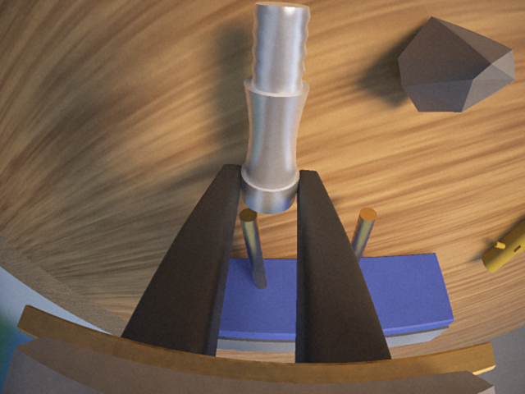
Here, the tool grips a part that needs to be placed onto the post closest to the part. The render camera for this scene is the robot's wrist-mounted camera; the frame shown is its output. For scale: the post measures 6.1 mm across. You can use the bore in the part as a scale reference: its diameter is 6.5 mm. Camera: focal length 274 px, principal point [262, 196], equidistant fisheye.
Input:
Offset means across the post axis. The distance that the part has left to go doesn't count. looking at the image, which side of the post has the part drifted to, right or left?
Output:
right

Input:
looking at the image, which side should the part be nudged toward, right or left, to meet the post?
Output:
left

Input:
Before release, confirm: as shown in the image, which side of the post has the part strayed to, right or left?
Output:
Right

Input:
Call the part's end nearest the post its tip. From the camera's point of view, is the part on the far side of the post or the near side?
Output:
The near side

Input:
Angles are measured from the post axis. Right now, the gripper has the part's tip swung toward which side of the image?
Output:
Left
